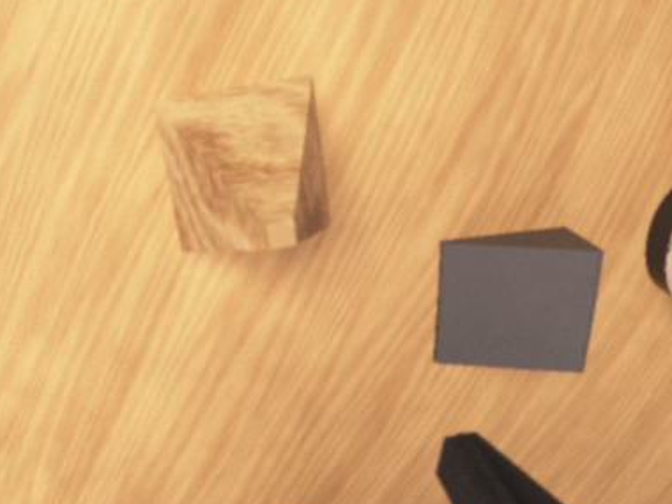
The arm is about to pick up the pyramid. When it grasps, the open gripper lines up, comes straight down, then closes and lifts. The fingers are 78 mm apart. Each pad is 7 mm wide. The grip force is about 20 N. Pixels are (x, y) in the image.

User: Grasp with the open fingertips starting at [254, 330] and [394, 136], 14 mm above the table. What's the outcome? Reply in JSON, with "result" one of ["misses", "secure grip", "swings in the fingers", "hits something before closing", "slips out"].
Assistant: {"result": "slips out"}
